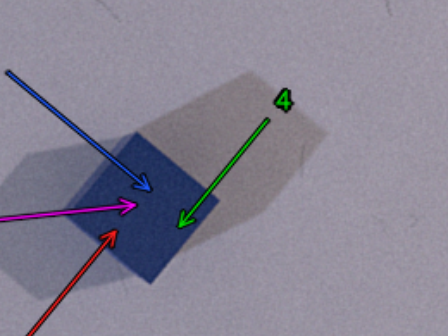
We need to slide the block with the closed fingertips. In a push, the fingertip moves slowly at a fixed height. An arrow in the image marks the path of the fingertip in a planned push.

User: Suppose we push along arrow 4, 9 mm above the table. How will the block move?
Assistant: It slides, and turns clockwise by about 50° (seen from above).
